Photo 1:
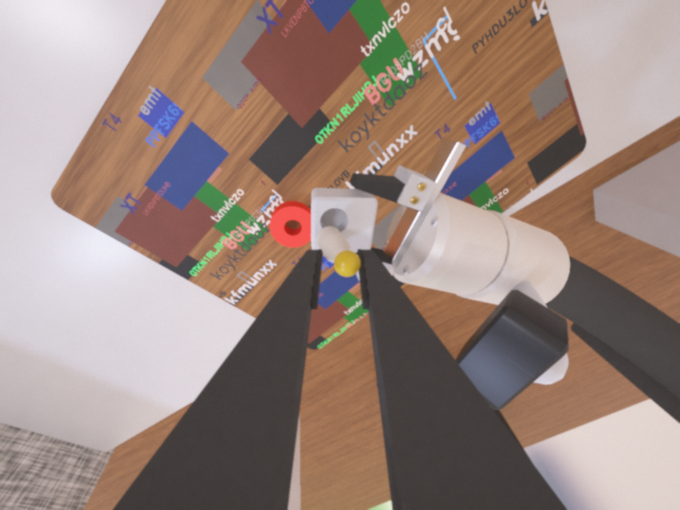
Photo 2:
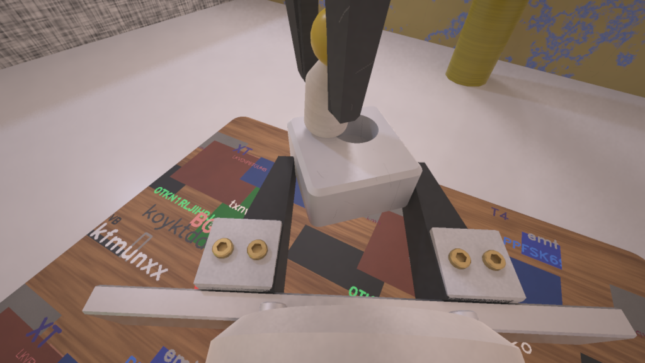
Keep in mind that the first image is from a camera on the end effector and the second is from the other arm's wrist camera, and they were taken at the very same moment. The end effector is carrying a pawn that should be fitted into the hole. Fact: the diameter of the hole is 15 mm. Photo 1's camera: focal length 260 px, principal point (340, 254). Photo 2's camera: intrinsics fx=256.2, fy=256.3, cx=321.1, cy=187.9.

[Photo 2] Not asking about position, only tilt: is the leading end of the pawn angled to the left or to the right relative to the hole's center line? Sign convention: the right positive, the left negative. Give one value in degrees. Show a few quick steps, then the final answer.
Leading end at (325, 121)
10 mm back along its center line: (329, 96)
If it were straight, that would be at (326, 91)
The difference has a component of 3.6 px to the right
At about 3.57 px/mm, that's 3.6 / 3.57 = 1.0 mm
Its tail end leans asin(1.0 / 10) = 6° that way, so its leading end points to the left
Answer: -6
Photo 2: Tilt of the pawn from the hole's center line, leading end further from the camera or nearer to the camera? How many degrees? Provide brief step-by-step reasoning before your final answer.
If it were straight, the pawn would be seen about 55° from end-on
It's seen about 42° from end-on
Its tail end leans 55 - 42 = 13° nearer to the camera, so its leading end points further from the camera
Answer: 13° further
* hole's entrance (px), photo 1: (334, 221)
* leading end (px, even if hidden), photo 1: (327, 237)
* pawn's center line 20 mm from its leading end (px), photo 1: (341, 255)
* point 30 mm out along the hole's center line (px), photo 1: (342, 250)
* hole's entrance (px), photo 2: (354, 127)
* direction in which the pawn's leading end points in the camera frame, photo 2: [-0.09, 0.44, 0.89]
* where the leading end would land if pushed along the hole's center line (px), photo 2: (325, 125)
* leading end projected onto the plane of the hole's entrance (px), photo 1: (327, 235)
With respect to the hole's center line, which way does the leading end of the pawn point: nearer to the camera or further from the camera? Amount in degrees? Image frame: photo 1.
3° nearer
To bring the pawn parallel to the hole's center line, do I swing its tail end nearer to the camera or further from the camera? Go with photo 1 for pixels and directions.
nearer
